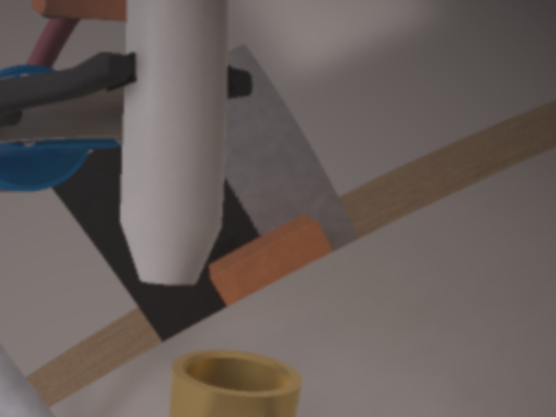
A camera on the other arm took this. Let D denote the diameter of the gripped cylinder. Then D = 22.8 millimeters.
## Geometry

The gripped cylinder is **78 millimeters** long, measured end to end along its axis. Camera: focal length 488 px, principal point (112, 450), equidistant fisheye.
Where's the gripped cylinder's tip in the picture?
(168, 281)
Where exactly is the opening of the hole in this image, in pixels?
(237, 370)
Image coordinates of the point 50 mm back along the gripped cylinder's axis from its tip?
(176, 73)
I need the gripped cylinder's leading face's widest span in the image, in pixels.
55 px
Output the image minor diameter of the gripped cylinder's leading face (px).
6 px
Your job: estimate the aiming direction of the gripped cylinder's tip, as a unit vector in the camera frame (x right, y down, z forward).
[-0.03, 0.90, 0.44]
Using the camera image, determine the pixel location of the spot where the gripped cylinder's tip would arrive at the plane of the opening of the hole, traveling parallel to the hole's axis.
(165, 358)
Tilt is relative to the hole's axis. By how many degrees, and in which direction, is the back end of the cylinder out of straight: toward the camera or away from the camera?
4°, away from the camera
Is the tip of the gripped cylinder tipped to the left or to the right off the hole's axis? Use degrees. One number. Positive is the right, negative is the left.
-1
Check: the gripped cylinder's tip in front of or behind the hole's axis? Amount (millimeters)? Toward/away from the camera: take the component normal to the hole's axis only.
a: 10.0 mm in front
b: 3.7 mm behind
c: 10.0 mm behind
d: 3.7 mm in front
b
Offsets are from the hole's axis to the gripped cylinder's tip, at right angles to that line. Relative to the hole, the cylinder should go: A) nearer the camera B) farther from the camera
A
